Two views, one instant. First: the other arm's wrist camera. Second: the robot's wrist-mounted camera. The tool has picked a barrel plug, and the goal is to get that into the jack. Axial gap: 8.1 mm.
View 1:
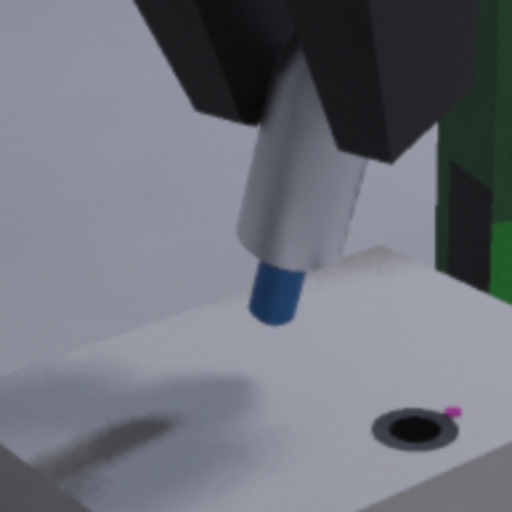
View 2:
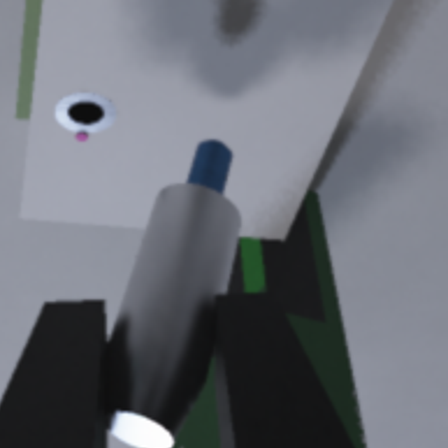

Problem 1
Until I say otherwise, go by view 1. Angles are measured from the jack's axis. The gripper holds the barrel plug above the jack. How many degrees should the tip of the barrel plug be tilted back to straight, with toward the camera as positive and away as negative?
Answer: +11°
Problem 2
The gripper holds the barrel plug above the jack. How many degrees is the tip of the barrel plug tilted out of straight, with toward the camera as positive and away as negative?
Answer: -11°
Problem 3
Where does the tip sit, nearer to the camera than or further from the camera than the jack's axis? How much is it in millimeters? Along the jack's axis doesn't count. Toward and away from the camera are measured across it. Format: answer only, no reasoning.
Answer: 12 mm further
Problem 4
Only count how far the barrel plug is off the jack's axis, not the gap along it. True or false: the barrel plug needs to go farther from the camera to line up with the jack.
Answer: False
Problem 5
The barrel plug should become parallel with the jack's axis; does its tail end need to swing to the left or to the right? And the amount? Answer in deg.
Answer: 12 deg left
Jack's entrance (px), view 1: (415, 429)
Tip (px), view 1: (270, 315)
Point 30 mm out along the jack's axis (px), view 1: (419, 174)
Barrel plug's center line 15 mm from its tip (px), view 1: (297, 208)
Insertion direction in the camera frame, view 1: [0.00, 0.93, 0.36]
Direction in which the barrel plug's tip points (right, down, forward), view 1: [-0.21, 0.83, 0.52]
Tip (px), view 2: (215, 147)
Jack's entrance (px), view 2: (85, 112)
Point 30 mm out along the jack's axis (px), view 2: (69, 301)
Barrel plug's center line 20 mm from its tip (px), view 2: (181, 272)
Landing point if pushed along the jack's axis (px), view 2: (212, 104)
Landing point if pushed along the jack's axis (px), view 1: (271, 379)
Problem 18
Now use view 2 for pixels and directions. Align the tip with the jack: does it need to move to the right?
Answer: No
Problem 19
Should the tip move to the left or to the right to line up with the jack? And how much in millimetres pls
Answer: 20 mm left
